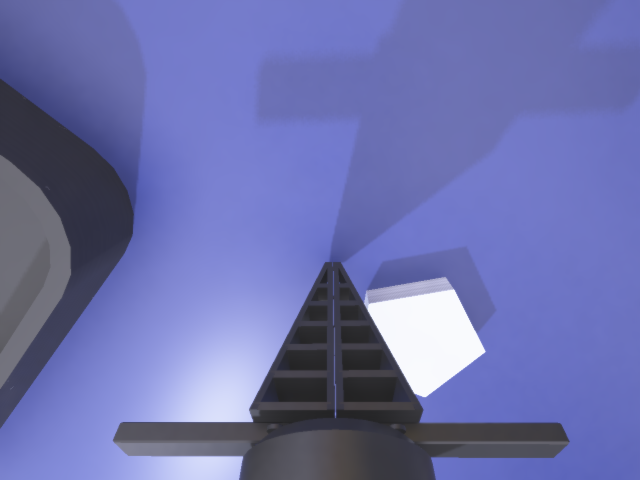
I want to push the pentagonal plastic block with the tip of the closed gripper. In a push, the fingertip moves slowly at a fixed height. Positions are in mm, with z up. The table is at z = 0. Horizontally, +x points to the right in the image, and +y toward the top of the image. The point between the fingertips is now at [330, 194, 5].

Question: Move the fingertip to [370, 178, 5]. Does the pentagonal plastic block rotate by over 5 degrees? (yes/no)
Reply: yes

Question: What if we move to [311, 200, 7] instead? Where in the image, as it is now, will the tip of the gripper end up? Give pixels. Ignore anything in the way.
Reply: [292, 257]

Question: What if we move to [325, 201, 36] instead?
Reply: [321, 284]
